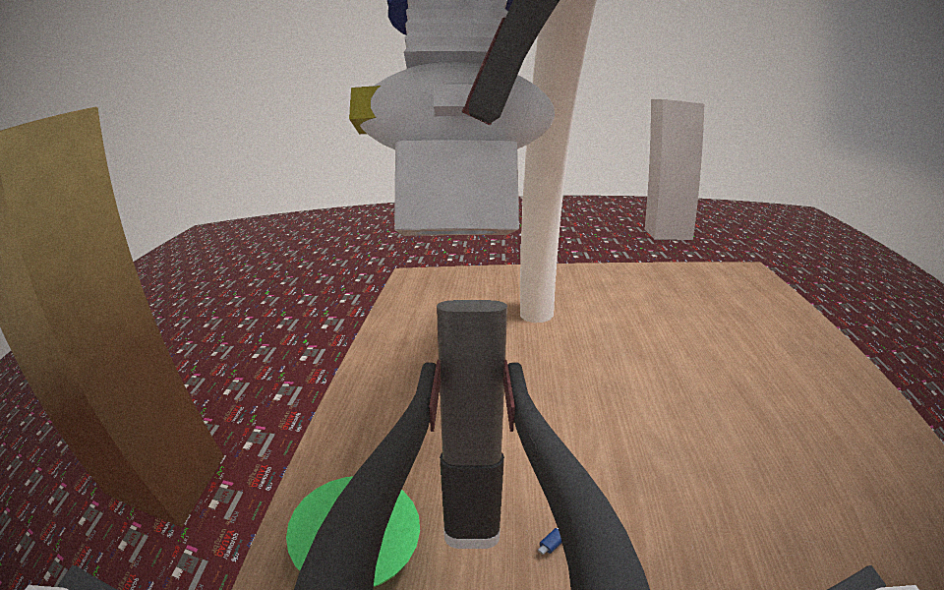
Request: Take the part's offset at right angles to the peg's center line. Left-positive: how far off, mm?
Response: 4 mm

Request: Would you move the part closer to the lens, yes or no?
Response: No

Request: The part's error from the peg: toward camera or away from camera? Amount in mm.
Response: Toward camera, 11 mm.

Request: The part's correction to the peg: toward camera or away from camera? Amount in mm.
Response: Away from camera, 11 mm.

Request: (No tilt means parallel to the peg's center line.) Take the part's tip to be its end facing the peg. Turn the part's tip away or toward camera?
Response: away

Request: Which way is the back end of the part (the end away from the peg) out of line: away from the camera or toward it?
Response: Away from the camera

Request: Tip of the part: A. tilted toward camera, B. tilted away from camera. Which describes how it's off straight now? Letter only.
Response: A
